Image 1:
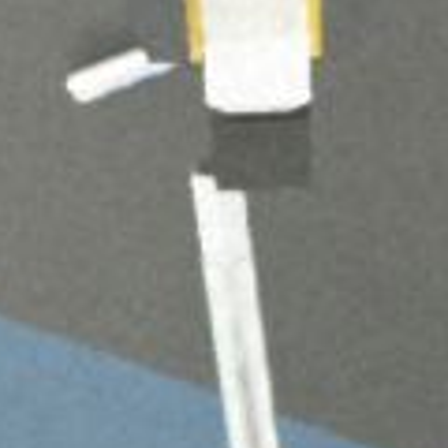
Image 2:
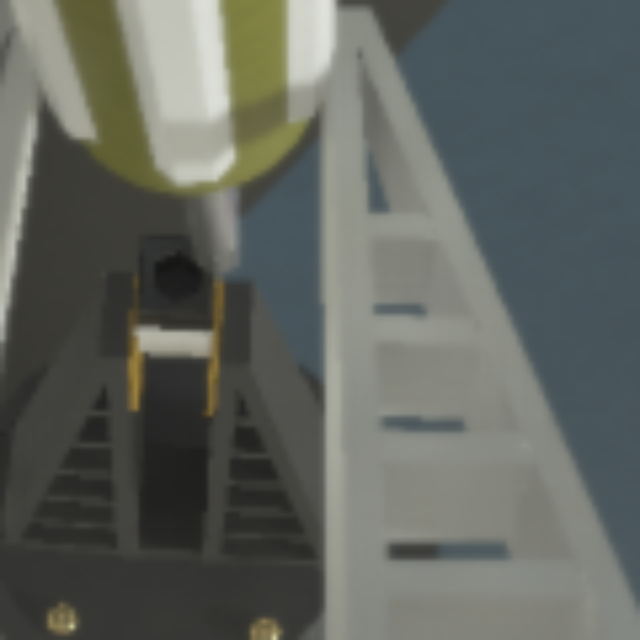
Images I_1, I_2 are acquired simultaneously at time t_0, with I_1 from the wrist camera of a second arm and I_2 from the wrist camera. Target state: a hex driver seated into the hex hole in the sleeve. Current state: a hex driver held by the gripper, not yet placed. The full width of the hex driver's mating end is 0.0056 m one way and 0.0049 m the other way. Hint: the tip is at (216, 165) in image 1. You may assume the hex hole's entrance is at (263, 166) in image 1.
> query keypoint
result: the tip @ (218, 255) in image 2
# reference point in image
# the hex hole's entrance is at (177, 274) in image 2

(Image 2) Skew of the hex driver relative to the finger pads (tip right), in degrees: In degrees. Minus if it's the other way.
5
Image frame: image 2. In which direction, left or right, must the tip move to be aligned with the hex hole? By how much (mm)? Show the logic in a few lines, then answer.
Tip at (218, 255), hex hole at (177, 274)
Gap along the axis ≈ 1.2 mm
Pushed straight in, it lands at (218, 257)
Its miss has a component of 41.0 px right
Scale that way ≈ 8.44 px/mm
Offset = 41.0 / 8.44 = 4.9 mm
Final answer: Left, 4.9 mm
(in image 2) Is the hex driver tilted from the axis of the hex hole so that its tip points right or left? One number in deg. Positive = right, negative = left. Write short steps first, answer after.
Tip at (218, 255)
50 mm back along its center line: (197, 119)
If it were straight, that would be at (229, 108)
The difference has a component of 31.0 px left
At about 10.86 px/mm, that's 31.0 / 10.86 = 2.9 mm
Its back end leans asin(2.9 / 50) = 3° that way, so its tip points right
Final answer: 3
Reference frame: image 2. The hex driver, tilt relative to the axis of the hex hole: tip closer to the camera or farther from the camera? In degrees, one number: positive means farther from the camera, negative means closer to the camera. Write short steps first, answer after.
If it were straight, the hex driver would be seen about 16° from end-on
It's seen about 15° from end-on
Its back end leans 16 - 15 = 1° closer to the camera, so its tip points farther from the camera
Final answer: 1
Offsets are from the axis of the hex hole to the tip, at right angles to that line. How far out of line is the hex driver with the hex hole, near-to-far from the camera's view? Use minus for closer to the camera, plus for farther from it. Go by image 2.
+2.3 mm
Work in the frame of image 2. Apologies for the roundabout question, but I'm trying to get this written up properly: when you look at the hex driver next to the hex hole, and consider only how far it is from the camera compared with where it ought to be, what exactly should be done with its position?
Move it closer to the camera
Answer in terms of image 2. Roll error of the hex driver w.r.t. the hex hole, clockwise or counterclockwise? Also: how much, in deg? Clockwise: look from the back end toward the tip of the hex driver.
Unclear from this view: somewhere between 8° clockwise and 20° counterclockwise. I'd look again from closer, or from another side.
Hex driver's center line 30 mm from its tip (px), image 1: (248, 399)
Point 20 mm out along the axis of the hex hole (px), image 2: (176, 227)
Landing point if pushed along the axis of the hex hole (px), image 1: (215, 155)
